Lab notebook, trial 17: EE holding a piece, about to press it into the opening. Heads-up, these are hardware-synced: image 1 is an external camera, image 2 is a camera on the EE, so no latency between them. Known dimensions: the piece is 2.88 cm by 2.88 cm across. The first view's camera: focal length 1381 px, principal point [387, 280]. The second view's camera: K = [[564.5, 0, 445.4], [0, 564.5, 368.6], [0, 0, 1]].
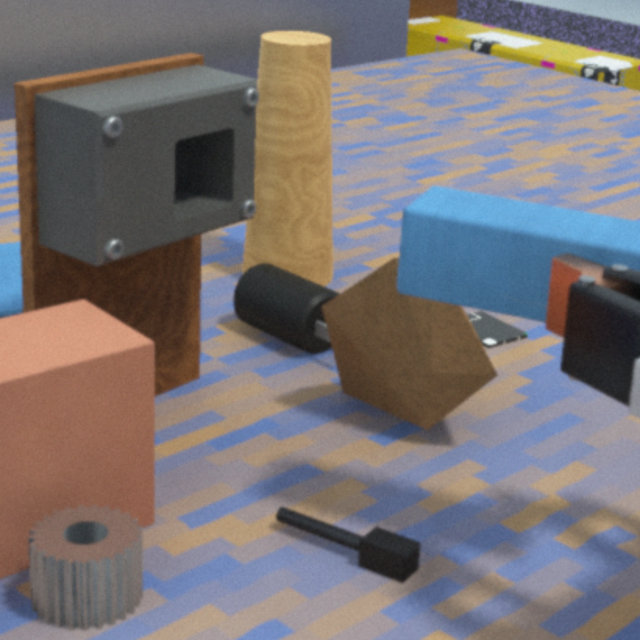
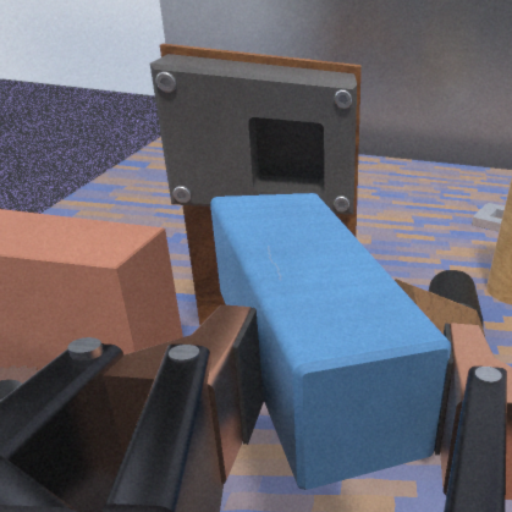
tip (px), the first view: [413, 238]
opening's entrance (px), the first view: [204, 173]
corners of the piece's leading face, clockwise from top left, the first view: [402, 210], [430, 187], [423, 264], [396, 289]
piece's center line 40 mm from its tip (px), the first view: [535, 260]
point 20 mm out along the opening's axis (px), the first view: [245, 186]
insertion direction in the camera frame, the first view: [-0.79, -0.26, 0.56]
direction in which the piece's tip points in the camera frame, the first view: [-0.94, -0.19, 0.30]
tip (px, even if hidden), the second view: [268, 243]
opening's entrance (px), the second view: [287, 157]
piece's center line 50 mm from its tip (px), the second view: [322, 332]
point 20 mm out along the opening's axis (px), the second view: [284, 171]
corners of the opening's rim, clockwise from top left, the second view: [247, 116], [324, 123], [324, 195], [253, 191]
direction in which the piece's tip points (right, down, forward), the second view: [-0.46, -0.55, 0.70]
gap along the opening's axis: 94 mm
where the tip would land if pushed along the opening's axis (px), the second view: [287, 157]
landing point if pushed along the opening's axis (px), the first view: [204, 173]

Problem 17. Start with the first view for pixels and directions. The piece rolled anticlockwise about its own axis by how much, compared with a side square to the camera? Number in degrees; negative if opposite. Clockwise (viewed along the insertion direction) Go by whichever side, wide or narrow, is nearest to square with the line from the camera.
20.2

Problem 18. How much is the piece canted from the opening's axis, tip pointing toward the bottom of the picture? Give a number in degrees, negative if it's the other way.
6.2

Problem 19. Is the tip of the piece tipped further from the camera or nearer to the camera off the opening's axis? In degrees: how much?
nearer, 16.7°

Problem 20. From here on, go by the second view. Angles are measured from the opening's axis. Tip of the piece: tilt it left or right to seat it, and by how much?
Right by 17.6°

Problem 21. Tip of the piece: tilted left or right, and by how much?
Left by 17.6°
